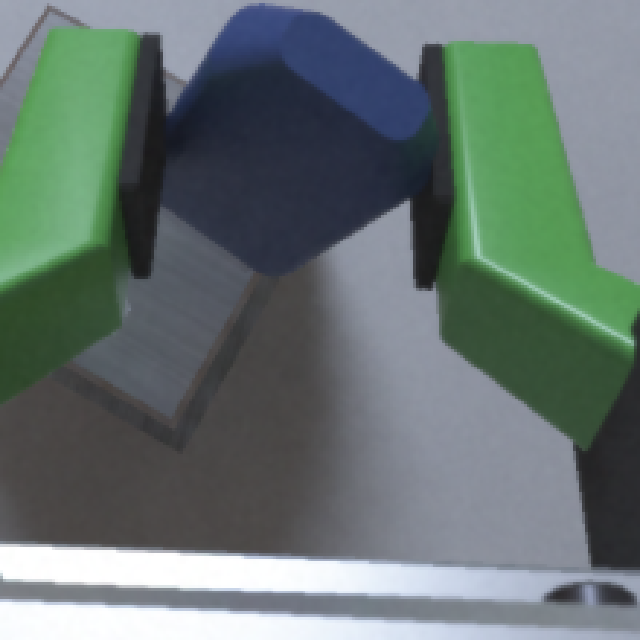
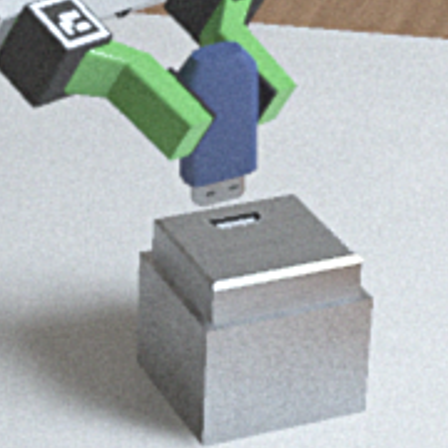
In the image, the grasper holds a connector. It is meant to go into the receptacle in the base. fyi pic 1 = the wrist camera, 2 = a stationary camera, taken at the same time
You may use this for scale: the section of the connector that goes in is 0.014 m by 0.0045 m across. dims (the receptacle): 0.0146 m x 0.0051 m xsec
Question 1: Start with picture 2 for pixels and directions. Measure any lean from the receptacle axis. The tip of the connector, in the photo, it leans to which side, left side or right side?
right
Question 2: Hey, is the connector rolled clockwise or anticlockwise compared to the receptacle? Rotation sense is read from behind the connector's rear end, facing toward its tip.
clockwise
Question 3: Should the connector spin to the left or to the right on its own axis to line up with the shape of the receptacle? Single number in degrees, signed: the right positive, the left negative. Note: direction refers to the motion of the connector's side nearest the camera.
3.2
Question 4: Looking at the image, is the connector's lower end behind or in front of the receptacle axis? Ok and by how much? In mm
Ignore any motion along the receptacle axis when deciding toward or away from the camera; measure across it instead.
17 mm in front
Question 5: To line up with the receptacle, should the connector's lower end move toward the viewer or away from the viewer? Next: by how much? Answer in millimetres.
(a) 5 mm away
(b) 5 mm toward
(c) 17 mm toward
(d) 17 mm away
d
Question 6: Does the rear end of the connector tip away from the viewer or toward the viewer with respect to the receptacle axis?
toward
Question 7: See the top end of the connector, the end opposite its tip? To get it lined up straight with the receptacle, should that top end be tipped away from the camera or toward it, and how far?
Away from the camera, 13.4 degrees.
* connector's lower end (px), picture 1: (205, 223)
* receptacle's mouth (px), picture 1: (73, 283)
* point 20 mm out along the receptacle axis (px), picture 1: (55, 266)
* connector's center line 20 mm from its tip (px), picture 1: (253, 176)
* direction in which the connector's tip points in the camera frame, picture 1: [-0.28, 0.26, 0.92]
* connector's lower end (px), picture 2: (219, 197)
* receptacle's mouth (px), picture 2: (236, 220)
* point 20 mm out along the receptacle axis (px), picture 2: (239, 153)
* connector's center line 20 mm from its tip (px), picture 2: (218, 137)
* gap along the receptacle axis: 15 mm
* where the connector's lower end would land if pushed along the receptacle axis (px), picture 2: (217, 249)
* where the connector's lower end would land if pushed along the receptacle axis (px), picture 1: (203, 240)
